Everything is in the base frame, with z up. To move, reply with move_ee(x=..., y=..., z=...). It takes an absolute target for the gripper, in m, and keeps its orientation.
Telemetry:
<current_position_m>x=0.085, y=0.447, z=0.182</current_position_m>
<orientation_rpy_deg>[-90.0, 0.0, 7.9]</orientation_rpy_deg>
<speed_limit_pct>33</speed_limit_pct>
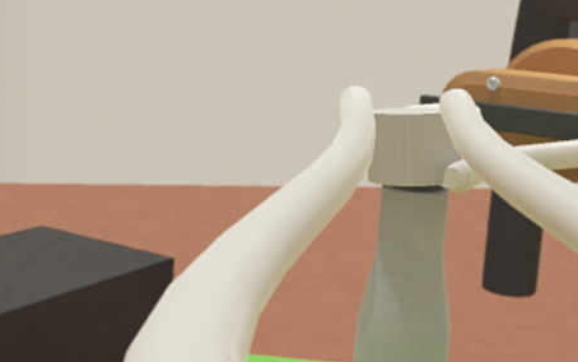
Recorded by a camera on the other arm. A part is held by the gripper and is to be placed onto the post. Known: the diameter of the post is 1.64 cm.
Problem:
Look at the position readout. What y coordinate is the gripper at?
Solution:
0.447

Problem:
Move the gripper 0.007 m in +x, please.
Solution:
move_ee(x=0.092, y=0.447, z=0.182)

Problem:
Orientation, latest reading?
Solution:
[-90.0, 0.0, 7.9]
